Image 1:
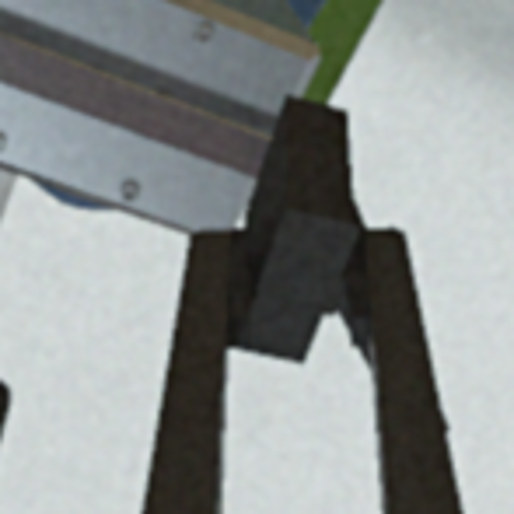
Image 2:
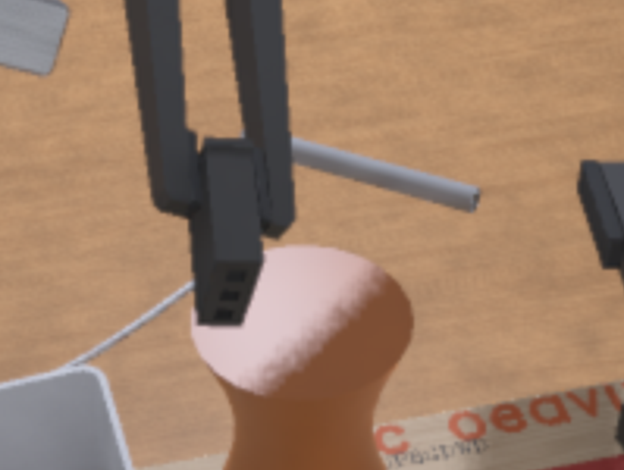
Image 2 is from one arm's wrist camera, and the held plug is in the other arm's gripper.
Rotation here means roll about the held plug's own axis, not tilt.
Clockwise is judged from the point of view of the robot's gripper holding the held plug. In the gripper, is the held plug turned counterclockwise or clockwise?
Clockwise
